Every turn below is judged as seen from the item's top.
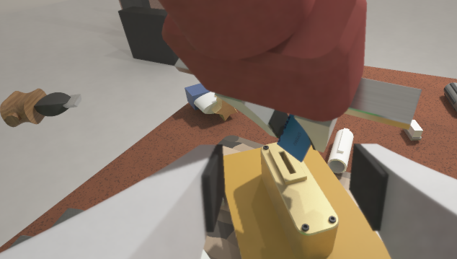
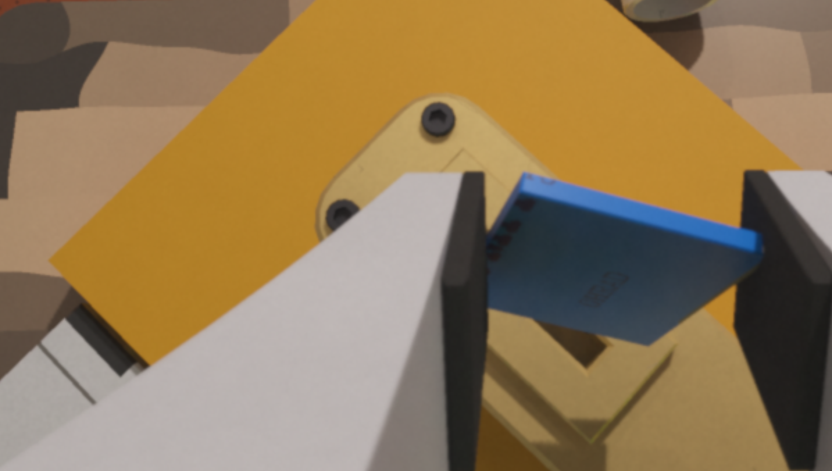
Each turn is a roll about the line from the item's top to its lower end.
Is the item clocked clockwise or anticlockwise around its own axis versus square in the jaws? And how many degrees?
9 degrees clockwise

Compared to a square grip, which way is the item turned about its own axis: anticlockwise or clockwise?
clockwise

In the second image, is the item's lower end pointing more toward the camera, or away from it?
away
